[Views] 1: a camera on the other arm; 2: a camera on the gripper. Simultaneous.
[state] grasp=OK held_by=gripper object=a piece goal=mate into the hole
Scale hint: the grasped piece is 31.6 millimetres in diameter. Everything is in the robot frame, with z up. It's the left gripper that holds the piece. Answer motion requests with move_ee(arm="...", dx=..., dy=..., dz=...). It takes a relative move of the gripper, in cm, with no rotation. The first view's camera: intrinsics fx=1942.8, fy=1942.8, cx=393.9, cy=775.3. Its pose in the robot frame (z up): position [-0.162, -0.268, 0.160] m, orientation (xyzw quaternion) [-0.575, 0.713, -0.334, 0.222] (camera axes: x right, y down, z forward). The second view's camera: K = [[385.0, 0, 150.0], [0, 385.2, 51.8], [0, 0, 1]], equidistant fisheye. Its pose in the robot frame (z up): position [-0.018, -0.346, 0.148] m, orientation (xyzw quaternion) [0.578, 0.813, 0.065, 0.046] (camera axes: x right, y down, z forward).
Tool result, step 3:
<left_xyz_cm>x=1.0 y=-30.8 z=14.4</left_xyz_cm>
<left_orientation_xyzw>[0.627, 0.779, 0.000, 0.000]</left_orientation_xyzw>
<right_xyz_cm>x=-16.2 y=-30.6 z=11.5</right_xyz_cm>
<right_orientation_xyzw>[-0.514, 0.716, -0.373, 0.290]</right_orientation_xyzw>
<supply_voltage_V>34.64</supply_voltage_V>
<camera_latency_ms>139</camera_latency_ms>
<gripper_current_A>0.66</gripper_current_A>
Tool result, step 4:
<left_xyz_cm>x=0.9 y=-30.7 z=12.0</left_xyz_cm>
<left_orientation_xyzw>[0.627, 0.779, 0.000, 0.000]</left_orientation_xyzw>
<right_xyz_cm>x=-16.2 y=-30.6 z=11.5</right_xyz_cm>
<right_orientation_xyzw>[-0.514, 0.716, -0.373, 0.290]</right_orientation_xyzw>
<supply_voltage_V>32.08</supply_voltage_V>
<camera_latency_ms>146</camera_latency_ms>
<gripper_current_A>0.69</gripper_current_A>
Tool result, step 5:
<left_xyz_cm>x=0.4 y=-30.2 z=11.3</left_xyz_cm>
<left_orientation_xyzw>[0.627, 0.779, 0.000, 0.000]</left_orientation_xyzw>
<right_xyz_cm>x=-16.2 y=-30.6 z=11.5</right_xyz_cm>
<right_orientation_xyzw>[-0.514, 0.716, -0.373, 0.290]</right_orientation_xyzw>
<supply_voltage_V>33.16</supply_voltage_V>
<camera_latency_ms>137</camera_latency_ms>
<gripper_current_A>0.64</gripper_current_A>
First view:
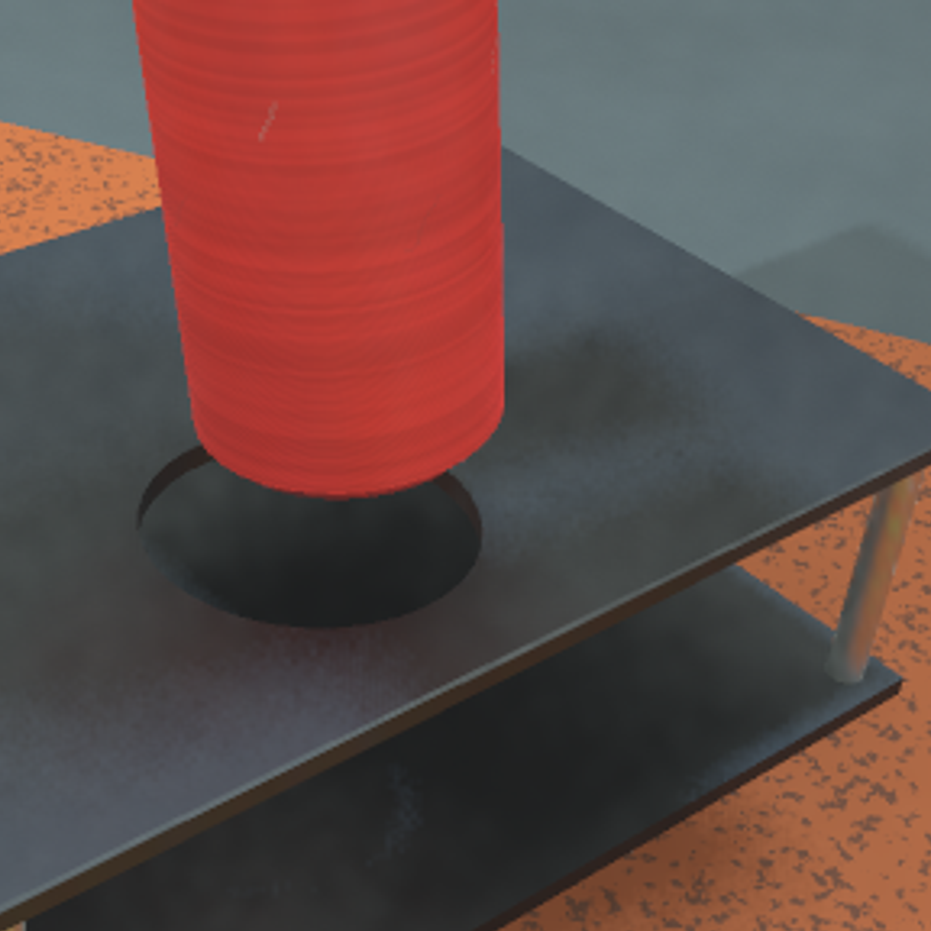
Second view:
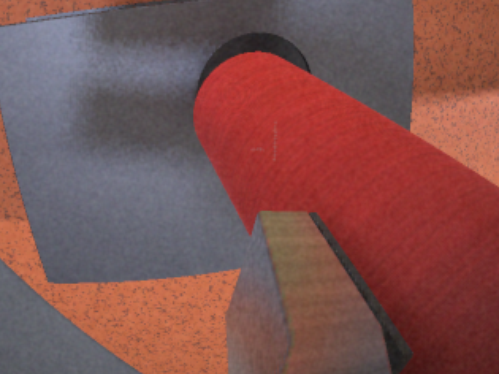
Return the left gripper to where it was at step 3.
move_ee(arm="left", dx=0.6, dy=-0.6, dz=3.1)

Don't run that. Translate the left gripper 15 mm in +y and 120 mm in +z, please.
move_ee(arm="left", dx=0.0, dy=1.5, dz=12.0)
